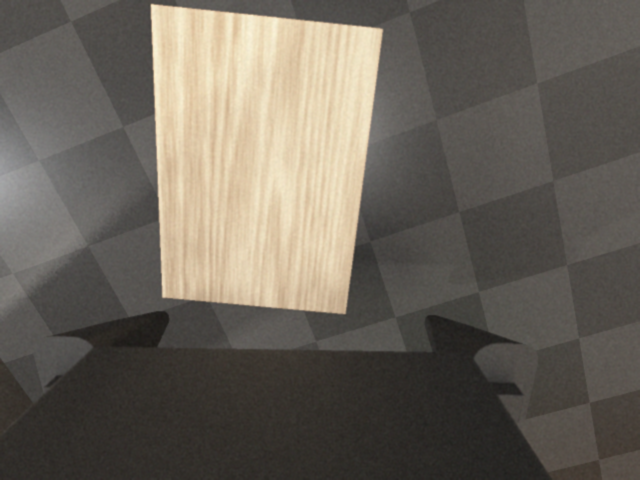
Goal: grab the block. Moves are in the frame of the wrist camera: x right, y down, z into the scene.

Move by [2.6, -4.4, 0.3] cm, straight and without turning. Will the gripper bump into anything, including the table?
Yes.
